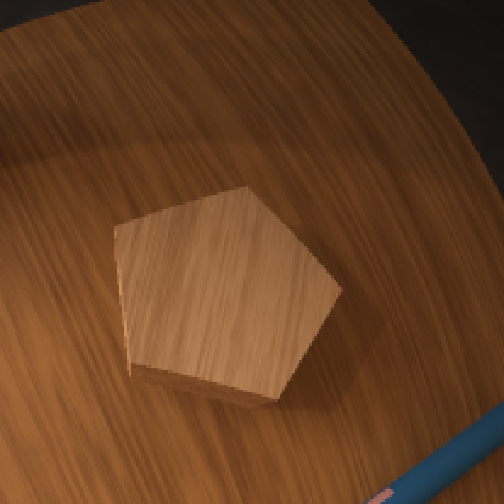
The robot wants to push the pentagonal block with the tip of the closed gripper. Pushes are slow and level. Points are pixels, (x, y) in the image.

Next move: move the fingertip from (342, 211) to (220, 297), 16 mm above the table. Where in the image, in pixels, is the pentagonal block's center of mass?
(215, 301)

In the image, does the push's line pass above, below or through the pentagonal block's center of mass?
Through it

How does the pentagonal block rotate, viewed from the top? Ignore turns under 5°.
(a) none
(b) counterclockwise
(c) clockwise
a
